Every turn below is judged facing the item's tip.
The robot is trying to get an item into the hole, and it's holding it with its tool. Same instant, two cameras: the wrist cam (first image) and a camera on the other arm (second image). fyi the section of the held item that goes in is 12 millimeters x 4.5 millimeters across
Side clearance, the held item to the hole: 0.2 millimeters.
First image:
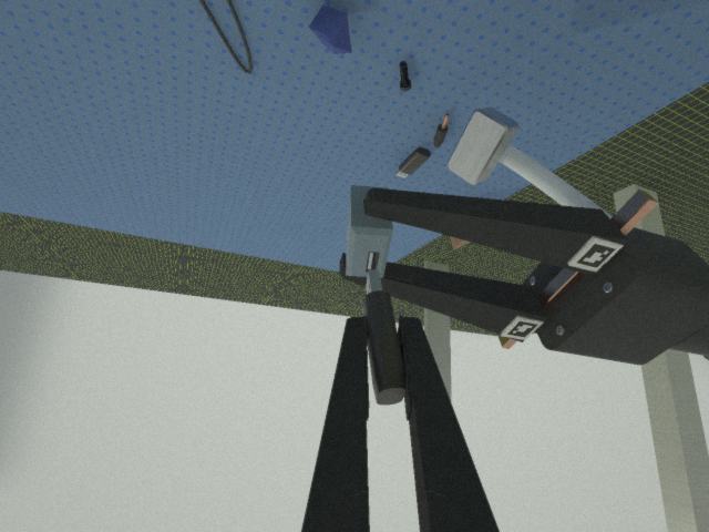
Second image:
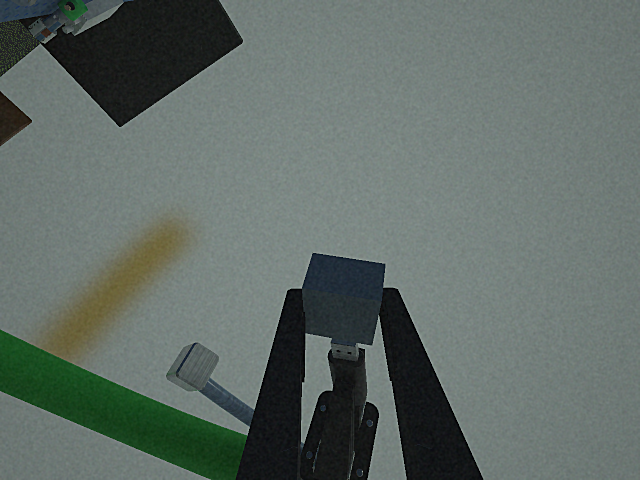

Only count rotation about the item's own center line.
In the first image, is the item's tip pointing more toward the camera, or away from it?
away

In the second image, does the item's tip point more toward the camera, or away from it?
toward
